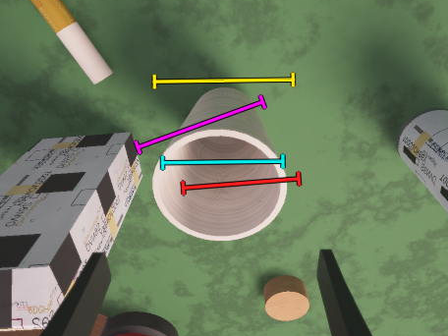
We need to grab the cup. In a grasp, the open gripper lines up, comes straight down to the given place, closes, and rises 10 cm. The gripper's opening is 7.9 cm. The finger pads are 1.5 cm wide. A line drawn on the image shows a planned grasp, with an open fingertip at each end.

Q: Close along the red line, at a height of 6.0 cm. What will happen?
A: A finger hits the cup on the way in.
